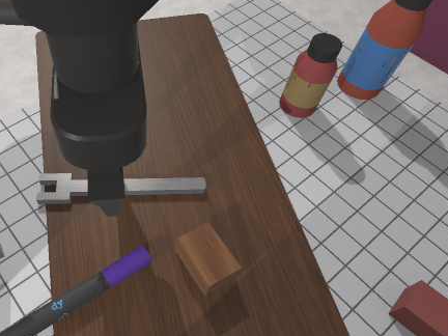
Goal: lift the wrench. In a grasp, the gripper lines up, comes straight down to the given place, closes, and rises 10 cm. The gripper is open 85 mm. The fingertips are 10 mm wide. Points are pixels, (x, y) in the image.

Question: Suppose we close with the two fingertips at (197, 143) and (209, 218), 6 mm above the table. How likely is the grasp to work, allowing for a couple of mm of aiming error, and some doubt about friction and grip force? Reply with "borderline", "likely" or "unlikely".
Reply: borderline
